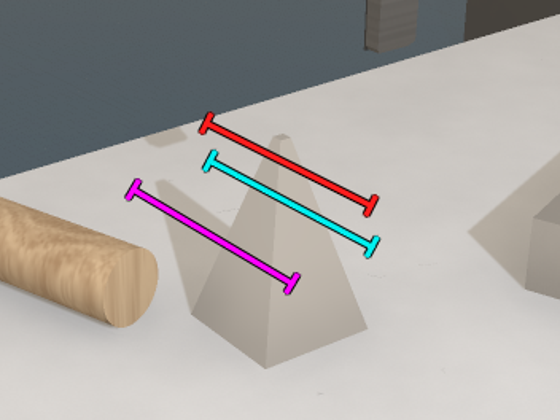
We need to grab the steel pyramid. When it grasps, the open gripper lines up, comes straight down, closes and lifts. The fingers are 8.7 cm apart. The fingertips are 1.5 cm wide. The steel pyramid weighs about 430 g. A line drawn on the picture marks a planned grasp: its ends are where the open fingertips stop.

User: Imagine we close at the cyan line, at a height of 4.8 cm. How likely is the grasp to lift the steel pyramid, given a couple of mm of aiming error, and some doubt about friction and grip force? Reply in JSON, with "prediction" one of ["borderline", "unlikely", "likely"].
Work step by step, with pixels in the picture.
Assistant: Open fingertips: [209, 160] and [372, 246]
Way in: clear.
The fingers overlap it by 2.4 cm from their tips.
Width at the pads: 1.7 cm
Once gripped, the pads press on it about 15° from head-on.
Weight: about 430 g
Center of mass: [279, 273], 0.1 cm horizontally from the middle of where it's gripped
The pads can hold that.
Answer: {"prediction": "likely"}
